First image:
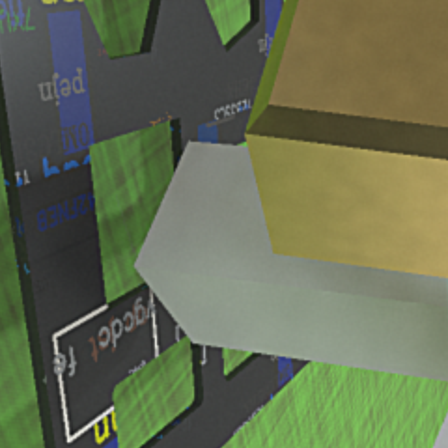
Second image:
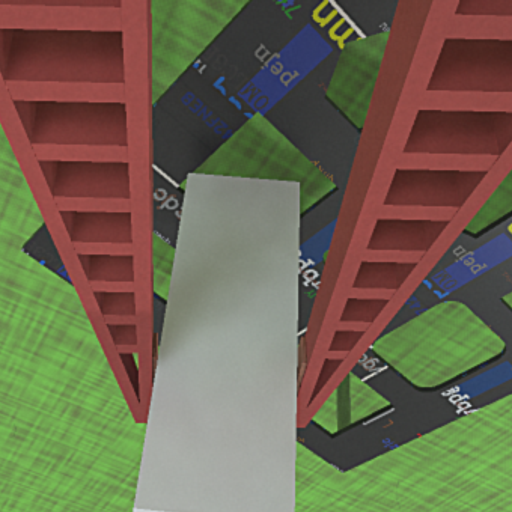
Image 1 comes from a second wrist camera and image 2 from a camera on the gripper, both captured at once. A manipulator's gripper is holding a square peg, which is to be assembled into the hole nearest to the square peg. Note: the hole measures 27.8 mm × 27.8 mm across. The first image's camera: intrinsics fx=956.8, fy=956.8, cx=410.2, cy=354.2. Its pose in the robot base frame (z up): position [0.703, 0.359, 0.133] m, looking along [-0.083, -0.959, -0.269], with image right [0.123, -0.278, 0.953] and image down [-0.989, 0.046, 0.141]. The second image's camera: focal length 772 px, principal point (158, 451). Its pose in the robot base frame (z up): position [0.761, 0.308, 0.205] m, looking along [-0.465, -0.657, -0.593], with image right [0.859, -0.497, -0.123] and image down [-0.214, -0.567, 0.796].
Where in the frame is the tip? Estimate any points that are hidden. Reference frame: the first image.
(190, 245)
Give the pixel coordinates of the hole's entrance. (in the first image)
(145, 210)
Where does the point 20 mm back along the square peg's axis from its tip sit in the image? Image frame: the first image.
(296, 258)
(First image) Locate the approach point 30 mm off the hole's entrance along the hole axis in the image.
(302, 228)
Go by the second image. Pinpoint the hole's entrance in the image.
(256, 188)
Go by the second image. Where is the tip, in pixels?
(238, 224)
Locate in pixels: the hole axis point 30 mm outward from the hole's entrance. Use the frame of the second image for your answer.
(249, 270)
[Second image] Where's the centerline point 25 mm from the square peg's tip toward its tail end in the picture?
(231, 294)
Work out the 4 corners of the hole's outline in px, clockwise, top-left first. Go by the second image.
(175, 188), (257, 111), (339, 188), (254, 254)
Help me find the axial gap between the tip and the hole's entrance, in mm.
8.5
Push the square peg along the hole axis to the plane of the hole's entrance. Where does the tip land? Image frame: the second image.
(240, 202)
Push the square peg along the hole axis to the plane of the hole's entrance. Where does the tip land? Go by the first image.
(148, 240)
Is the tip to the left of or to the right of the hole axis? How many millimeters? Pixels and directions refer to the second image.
3.5 mm left
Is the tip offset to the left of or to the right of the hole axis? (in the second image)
left
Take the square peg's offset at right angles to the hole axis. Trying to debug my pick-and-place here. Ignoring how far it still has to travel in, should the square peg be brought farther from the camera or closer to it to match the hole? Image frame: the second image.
Closer
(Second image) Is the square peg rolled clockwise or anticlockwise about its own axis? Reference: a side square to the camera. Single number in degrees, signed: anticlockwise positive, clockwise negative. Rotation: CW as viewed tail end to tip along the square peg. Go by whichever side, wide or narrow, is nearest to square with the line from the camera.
-1.3
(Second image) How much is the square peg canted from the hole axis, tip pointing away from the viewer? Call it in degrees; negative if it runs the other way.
-0.2
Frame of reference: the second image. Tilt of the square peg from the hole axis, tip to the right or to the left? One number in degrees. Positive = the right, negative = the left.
-0.3
